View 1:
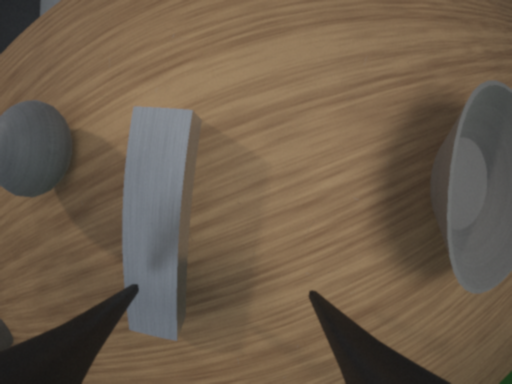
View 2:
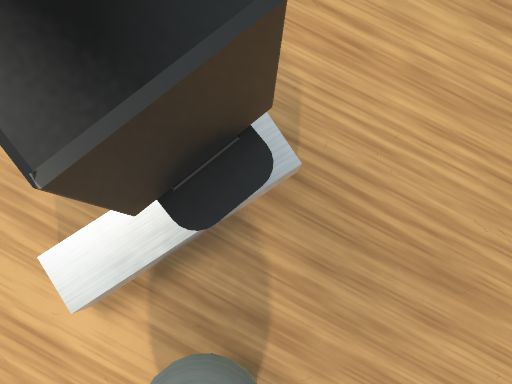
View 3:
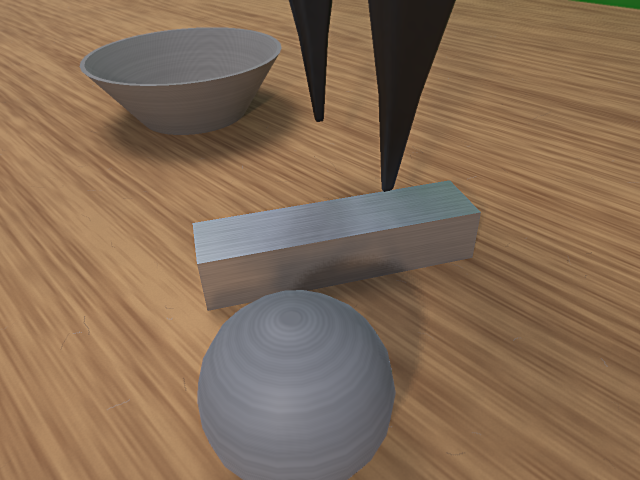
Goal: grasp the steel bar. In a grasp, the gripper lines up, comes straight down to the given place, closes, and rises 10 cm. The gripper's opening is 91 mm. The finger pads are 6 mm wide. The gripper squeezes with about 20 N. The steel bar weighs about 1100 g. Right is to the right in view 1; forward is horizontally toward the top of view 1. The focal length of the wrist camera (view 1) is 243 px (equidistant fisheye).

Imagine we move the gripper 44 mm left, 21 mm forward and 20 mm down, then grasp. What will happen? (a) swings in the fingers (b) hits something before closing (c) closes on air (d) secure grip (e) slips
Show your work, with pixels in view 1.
Open fingertips: (87, 235) and (225, 246)
Their height above the table: 22 mm
Way in: clear.
The fingers overlap it by 7 mm from their tips.
Width at the pads: 34 mm
Once gripped, the pads press on it about 5° from head-on.
Weight: about 1100 g
Center of mass: (157, 231), 5 mm horizontally from the middle of where it's gripped
The pads can hold that.
Answer: d

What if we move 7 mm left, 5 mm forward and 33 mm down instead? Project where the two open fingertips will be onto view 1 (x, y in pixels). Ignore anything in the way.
(146, 257) and (285, 262)
